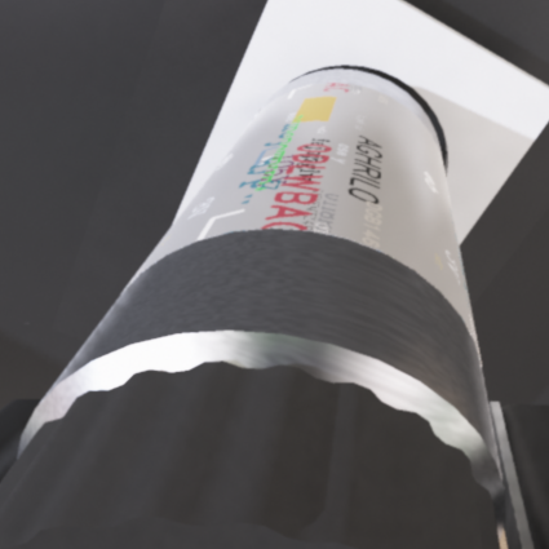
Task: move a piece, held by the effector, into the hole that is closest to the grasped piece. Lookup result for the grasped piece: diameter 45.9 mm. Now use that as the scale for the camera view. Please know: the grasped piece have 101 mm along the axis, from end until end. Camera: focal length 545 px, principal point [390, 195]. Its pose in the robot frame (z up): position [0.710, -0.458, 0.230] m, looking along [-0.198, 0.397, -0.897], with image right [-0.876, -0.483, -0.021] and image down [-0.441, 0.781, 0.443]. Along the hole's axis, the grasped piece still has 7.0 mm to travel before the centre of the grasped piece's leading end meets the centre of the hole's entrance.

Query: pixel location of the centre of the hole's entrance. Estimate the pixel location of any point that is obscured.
[349, 163]
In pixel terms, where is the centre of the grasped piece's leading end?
[344, 162]
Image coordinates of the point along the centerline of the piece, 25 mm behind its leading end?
[333, 212]
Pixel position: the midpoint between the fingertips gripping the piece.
[285, 417]
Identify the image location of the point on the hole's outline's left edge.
[252, 140]
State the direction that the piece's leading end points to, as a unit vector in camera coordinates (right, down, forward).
[0.01, -0.44, 0.90]
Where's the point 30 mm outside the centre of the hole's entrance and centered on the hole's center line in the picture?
[337, 220]
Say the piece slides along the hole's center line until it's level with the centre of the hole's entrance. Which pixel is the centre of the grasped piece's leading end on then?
[347, 152]
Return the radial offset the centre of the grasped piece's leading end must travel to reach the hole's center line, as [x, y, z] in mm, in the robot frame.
[-1.9, 2.4, 0.0]
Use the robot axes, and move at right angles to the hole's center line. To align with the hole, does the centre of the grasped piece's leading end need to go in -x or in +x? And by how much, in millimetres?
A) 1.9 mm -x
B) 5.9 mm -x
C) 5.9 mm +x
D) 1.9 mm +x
A
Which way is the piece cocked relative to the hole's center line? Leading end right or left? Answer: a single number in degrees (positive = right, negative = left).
0
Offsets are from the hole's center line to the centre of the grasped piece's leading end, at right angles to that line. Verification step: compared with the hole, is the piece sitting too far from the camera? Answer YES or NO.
NO
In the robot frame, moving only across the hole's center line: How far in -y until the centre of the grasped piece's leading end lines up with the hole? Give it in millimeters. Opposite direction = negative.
-2.4
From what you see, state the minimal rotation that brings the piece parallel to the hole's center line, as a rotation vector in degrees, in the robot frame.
[0, 0, 0]
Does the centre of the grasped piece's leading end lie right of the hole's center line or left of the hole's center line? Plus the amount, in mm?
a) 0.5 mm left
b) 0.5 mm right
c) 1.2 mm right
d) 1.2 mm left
d
